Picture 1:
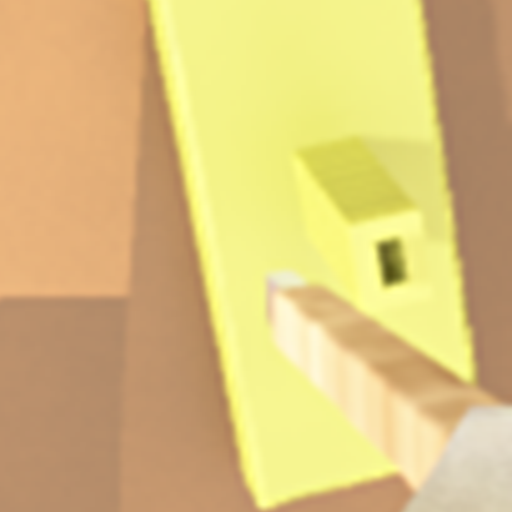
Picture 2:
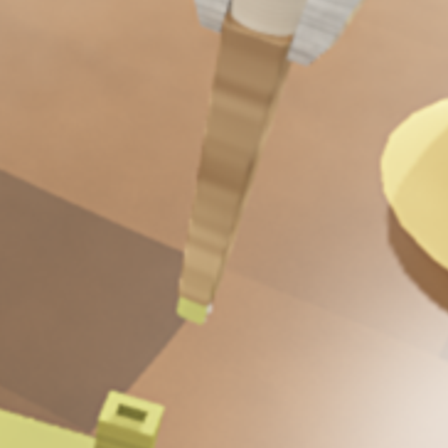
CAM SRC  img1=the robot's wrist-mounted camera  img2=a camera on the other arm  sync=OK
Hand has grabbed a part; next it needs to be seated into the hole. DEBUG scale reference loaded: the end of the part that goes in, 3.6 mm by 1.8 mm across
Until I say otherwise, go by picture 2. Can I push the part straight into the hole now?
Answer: No. Swing the part's back end 8° away from the camera, pivoting on its tip. Twist it 8° counterclockwise, as seen from its back end. Shift the part 0.005 m left and 0.010 m toward the camera. Then push it straight in.
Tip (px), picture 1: [275, 293]
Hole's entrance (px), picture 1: [391, 262]
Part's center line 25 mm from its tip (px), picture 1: [430, 423]
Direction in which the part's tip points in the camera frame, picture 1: [-0.45, -0.39, 0.80]
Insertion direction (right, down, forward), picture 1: [-0.32, -0.45, 0.84]
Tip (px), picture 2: [192, 316]
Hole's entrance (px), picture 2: [131, 412]
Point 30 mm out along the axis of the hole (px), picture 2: [173, 203]
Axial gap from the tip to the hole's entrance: 0.008 m
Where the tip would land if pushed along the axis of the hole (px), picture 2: [179, 367]
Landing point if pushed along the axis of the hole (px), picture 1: [247, 249]

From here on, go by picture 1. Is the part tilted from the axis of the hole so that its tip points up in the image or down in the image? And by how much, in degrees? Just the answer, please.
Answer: Down, 2°

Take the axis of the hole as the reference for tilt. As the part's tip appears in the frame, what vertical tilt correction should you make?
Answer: Tip tilted up
